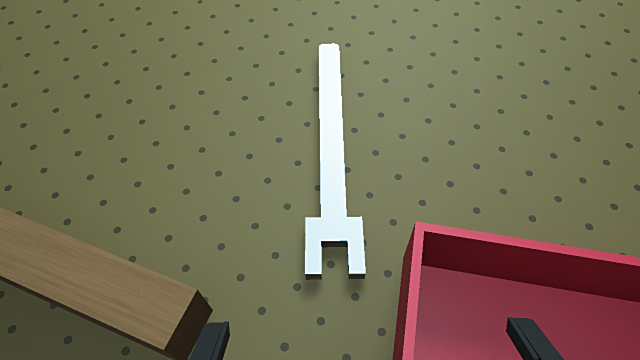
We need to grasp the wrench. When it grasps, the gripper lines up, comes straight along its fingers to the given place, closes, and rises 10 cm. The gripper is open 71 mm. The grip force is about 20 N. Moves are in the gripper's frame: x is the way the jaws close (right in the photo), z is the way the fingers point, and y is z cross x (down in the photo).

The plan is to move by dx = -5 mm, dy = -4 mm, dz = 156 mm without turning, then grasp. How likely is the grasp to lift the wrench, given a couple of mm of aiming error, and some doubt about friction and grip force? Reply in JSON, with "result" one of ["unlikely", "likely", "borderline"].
{"result": "borderline"}

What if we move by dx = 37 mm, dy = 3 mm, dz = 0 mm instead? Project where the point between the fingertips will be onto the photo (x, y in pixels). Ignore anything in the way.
(512, 333)

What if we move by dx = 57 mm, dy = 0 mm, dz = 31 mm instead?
(537, 263)

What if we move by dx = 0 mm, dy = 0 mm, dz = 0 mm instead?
(367, 325)

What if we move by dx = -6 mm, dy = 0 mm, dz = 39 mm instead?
(340, 255)
